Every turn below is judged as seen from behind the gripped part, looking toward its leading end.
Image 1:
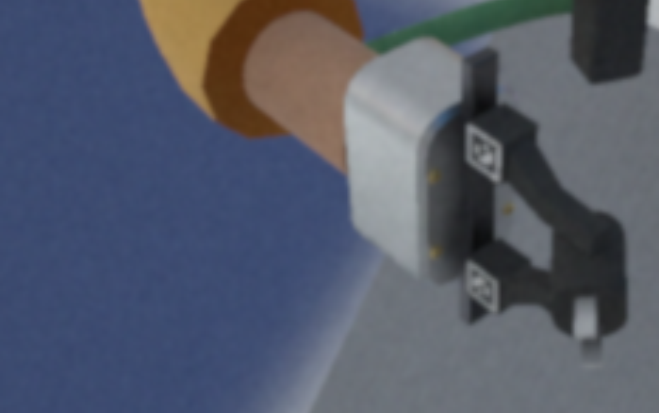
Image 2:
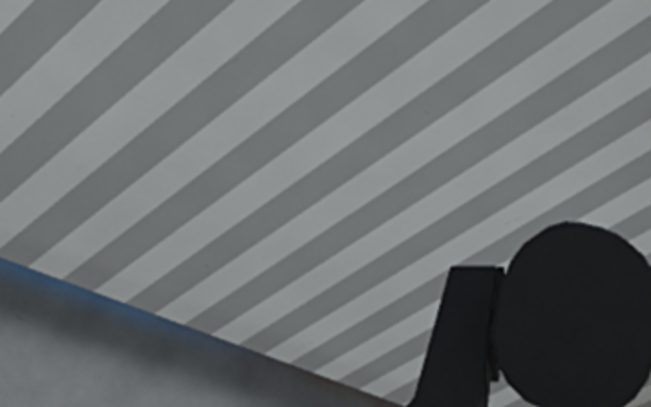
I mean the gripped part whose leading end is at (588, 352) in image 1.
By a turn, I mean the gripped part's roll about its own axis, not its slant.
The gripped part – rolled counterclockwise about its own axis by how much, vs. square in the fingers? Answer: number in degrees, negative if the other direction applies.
-13

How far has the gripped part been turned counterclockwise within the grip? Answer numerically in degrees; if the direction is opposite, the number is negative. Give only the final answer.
-13
